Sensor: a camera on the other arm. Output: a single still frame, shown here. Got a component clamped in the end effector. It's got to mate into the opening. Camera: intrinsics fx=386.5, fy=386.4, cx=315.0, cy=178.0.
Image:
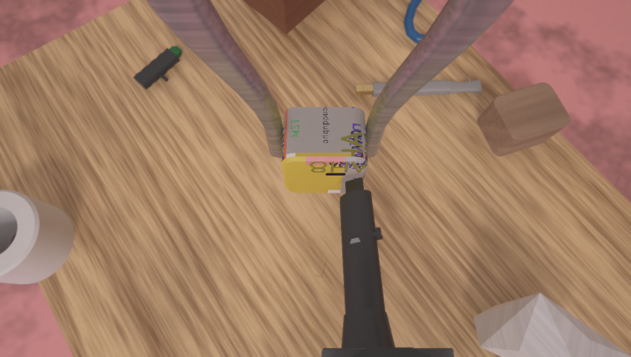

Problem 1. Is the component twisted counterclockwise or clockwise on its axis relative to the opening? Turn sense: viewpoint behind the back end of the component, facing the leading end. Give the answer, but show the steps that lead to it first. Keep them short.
Across its leading end, its midline runs from (345, 182) to (362, 177)
Matched to the opening, that would run from (344, 180) to (363, 180)
So it's rolled about 25° counterclockwise
Final answer: counterclockwise

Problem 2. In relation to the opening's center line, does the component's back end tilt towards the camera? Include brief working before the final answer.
If it were straight, the component would be seen about 65° from end-on
It's seen about 50° from end-on
Its back end leans 65 - 50 = 15° towards the camera, so its leading end points away from the camera
Final answer: yes

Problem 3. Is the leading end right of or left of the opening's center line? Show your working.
Leading end at (353, 180), opening at (335, 174)
Gap along the axis ≈ 2.8 mm
Pushed straight in, it lands at (353, 170)
Its miss has a component of 18.0 px right
Scale that way ≈ 3.78 px/mm
Offset = 18.0 / 3.78 = 4.8 mm
Final answer: right

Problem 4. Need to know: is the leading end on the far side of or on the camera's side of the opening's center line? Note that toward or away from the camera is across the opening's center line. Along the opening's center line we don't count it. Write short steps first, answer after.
Leading end at (353, 180), opening at (335, 174)
Gap along the axis ≈ 2.8 mm
Pushed straight in, it lands at (353, 170)
Its miss has a component of 3.2 px towards the camera
Scale that way ≈ 1.68 px/mm
Offset = 3.2 / 1.68 = 1.9 mm
Final answer: camera's side

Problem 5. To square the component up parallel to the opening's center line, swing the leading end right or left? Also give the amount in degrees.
1° right

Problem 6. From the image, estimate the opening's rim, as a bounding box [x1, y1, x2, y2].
[325, 173, 345, 175]

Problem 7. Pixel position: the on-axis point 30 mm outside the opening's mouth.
(338, 288)

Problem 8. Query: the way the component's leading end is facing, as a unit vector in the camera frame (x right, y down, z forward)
[0.00, -0.76, 0.65]

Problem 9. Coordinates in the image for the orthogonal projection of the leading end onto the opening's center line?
(335, 183)
